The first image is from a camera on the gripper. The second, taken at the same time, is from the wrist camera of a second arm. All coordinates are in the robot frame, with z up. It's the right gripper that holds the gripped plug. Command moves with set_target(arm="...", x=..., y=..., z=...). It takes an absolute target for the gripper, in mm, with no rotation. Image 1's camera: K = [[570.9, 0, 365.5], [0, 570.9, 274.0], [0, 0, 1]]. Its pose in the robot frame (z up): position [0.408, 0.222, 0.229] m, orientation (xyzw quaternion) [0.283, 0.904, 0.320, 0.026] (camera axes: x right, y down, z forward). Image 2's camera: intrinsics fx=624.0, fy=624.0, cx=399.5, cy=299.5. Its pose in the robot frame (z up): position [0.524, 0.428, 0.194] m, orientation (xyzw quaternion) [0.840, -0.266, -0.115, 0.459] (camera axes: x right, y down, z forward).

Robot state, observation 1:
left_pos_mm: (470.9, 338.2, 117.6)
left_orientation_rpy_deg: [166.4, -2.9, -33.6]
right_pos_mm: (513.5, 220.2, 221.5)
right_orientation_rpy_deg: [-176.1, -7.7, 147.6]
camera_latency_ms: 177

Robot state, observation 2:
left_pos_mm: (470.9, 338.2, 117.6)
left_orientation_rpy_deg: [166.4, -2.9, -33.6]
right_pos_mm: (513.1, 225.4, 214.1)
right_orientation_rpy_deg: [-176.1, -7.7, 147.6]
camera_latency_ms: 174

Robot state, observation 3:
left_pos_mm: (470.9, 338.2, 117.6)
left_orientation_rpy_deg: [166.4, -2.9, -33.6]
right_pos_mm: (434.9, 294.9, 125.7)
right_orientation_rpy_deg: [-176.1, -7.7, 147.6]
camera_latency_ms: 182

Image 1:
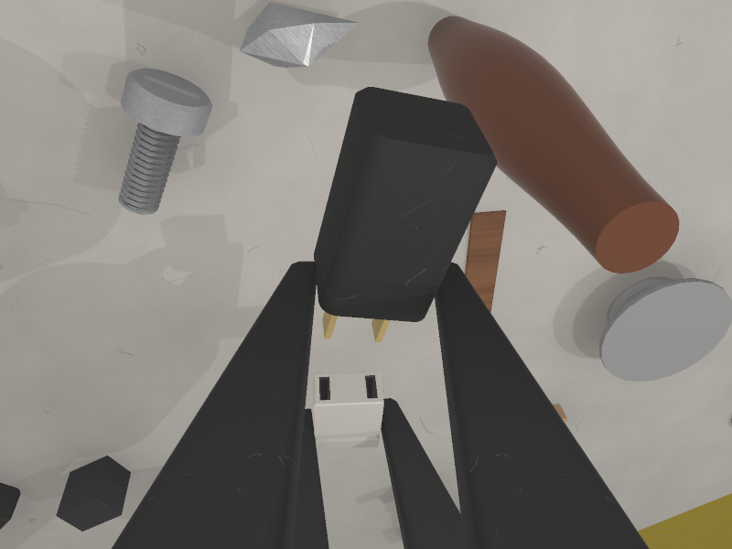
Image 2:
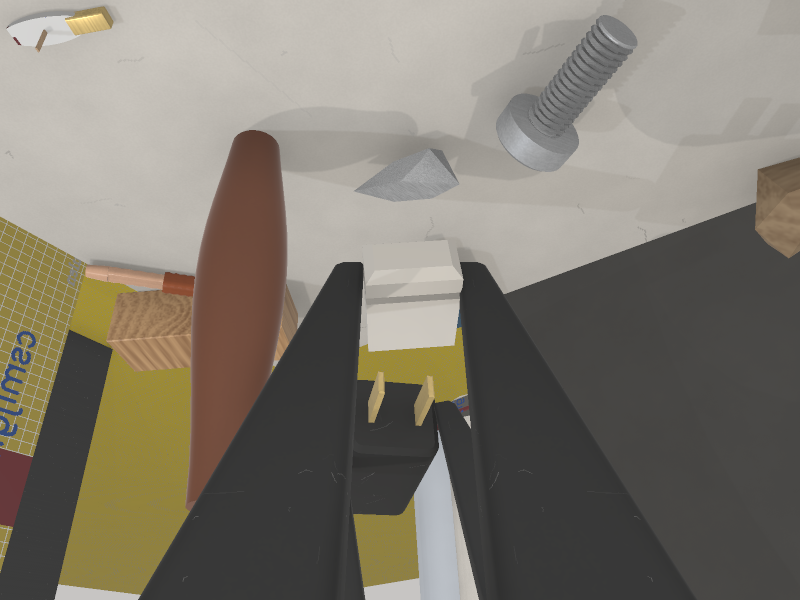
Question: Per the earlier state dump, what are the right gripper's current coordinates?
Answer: (434.9, 294.9, 125.7)

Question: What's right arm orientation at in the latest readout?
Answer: [-176.1, -7.7, 147.6]

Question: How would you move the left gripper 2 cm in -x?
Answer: set_target(arm="left", x=450.9, y=338.2, z=117.6)

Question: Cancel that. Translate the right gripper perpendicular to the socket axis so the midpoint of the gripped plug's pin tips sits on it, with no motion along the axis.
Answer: set_target(arm="right", x=434.9, y=294.9, z=125.8)
